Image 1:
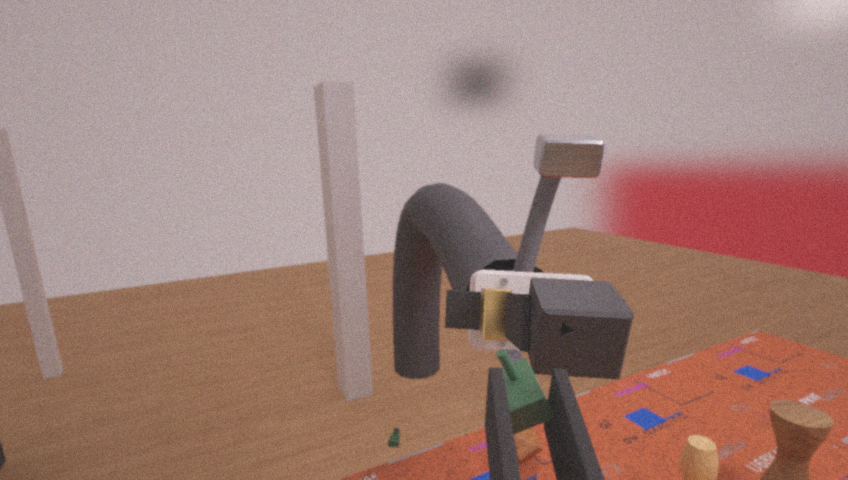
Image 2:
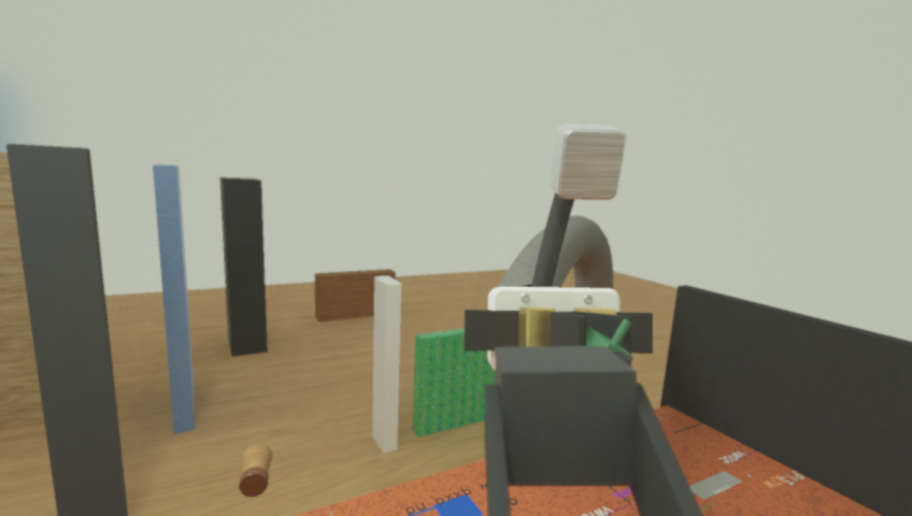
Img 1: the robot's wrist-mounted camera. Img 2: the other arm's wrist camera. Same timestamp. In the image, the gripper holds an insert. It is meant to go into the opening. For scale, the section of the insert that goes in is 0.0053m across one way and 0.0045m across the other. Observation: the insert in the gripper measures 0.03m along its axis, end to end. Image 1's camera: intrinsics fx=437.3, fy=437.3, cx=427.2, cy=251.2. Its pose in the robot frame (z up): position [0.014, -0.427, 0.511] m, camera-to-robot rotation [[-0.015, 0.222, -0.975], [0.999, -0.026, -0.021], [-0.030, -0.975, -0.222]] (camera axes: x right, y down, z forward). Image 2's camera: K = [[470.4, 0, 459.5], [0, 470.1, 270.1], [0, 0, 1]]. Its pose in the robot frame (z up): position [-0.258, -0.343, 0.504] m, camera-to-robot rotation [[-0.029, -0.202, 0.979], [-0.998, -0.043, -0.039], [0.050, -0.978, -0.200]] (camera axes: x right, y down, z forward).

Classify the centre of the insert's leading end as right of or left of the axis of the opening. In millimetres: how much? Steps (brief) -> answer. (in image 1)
Leading end at (511, 351), opening at (565, 330)
Gap along the axis ≈ 13.0 mm
Pushed straight in, it lands at (506, 331)
Its miss has a component of 56.6 px left
Scale that way ≈ 2.88 px/mm
Offset = 56.6 / 2.88 = 19.7 mm
Answer: Left, 19.7 mm
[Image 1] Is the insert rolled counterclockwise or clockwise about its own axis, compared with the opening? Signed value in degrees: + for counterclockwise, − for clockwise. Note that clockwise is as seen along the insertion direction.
30
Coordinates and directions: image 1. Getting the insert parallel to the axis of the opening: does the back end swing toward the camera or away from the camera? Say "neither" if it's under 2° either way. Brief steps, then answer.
If it were straight, the insert would be seen about 34° from end-on
It's seen about 35° from end-on
Its back end leans 35 - 34 = 1° away from the camera, so its leading end points toward the camera
Answer: neither
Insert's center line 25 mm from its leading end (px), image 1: (524, 404)
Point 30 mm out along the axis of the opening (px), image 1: (589, 384)
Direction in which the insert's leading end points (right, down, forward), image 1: [0.03, -0.36, 0.93]
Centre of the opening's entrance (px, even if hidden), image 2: (572, 369)
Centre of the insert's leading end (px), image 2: (627, 363)
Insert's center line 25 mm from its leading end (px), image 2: (602, 346)
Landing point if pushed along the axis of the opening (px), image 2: (642, 375)
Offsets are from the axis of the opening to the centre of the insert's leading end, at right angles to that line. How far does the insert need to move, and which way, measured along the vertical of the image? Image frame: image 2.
1.6 mm toward the top
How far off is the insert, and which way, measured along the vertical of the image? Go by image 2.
1.6 mm toward the bottom
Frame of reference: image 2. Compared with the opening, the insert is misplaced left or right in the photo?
Right
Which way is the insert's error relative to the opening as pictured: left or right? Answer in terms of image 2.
Right
